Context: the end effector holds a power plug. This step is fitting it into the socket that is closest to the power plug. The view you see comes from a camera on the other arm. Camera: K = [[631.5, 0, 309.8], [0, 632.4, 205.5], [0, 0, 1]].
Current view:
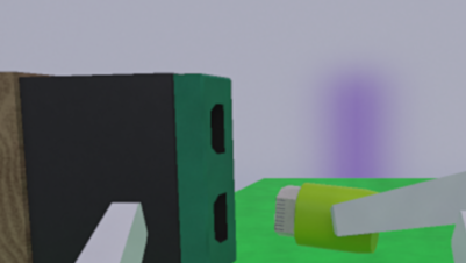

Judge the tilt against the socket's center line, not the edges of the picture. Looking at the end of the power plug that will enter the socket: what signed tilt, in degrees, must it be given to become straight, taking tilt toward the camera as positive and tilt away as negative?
3°

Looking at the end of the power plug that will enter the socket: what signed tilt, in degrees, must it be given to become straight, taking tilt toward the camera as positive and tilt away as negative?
3°

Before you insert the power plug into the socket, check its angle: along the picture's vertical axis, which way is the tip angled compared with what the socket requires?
Up

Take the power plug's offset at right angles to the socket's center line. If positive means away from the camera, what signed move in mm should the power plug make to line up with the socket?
-5.4 mm
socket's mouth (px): [220, 218]
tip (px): [280, 211]
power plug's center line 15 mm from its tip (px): [315, 215]
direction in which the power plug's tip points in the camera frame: [-0.96, -0.11, 0.26]

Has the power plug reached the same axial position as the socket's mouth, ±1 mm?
no
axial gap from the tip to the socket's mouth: 0.0242 m
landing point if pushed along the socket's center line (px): [225, 209]
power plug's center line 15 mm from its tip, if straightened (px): [316, 212]
